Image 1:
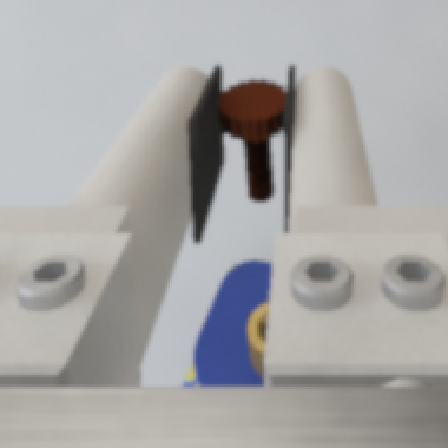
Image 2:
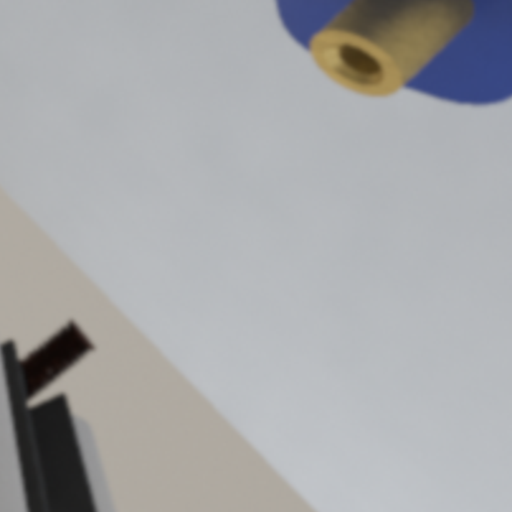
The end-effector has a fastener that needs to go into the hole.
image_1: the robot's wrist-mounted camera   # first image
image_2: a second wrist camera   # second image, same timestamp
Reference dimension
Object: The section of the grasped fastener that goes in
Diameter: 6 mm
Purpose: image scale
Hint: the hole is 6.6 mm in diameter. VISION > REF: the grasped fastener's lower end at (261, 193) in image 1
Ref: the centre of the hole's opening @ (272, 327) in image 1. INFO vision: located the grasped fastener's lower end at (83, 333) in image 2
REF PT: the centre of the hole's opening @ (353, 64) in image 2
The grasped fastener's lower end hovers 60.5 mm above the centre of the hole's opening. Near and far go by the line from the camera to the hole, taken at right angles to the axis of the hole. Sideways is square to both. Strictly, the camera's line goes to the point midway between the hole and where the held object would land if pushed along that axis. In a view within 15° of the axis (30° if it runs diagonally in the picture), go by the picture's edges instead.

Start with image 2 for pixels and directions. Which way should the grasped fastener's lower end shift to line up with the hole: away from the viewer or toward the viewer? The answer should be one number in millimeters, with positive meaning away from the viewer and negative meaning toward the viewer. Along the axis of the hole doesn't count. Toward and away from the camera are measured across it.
+0.6
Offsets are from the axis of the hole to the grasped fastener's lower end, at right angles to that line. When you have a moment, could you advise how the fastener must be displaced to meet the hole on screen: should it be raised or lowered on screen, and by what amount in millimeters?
Raised, 1.2 mm
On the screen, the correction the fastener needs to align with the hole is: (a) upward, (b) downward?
(a) upward
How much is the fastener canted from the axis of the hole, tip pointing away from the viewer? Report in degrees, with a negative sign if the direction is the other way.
-7
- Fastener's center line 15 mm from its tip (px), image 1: (256, 139)
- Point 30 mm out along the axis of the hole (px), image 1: (268, 266)
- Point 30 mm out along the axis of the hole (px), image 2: (217, 194)
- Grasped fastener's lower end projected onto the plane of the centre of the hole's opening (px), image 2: (362, 67)
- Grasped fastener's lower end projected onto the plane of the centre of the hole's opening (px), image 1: (270, 331)
